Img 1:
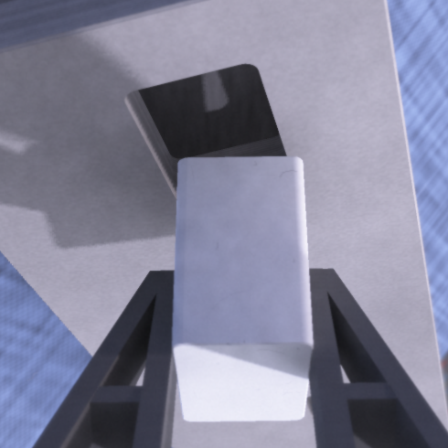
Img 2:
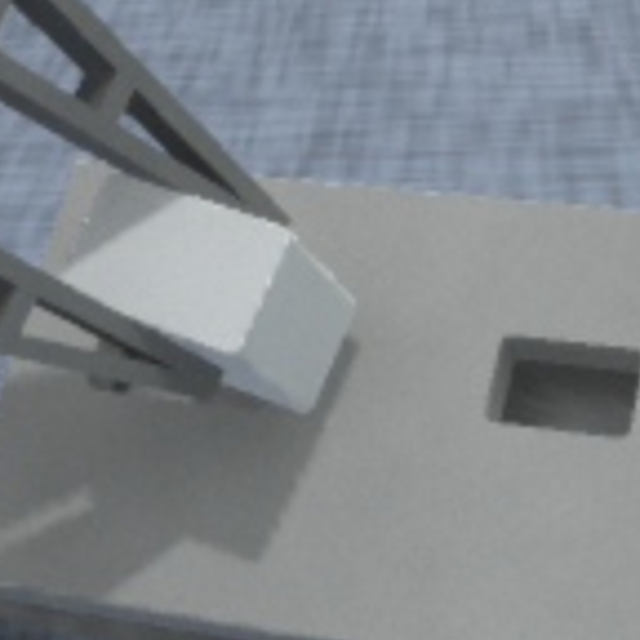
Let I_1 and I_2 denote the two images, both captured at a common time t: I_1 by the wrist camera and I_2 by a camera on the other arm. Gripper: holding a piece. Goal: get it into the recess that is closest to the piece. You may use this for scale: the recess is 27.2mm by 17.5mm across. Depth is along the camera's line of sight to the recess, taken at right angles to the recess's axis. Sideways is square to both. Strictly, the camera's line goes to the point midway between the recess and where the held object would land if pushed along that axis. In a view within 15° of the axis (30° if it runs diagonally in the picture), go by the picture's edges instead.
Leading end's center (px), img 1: [240, 207]
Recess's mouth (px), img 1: [213, 138]
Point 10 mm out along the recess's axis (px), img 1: [222, 199]
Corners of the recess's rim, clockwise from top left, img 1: [120, 94], [255, 60], [293, 176], [178, 203]
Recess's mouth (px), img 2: [190, 340]
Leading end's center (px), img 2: [249, 327]
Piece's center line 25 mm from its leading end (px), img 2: [174, 262]
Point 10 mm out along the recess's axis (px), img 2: [162, 308]
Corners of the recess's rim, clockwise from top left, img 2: [118, 273], [299, 292], [266, 412], [82, 388]
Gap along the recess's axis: 5.2 mm
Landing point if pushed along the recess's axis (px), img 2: [261, 343]
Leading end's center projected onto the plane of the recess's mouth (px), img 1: [236, 177]

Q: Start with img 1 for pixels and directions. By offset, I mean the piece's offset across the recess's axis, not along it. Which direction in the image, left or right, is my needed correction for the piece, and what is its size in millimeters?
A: Left, 2.3 mm

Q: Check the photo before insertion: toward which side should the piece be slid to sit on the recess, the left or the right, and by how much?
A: The left, 2.3 mm

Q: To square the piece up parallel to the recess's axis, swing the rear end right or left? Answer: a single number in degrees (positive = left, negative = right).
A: -7.1

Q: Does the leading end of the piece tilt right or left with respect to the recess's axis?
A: Right

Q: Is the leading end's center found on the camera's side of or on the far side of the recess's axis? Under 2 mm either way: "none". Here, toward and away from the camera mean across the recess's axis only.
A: Far side

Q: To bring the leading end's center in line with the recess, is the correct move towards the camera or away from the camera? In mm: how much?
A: Towards, 10.1 mm

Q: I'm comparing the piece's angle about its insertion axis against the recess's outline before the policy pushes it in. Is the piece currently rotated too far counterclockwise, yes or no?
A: No.

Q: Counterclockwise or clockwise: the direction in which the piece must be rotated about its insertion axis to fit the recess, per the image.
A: counterclockwise

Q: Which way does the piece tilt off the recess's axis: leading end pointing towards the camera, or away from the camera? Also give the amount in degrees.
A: Towards, 1.3 deg

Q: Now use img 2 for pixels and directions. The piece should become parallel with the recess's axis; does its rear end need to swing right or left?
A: Right

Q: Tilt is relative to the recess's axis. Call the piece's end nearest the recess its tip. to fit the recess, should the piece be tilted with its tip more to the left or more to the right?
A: left
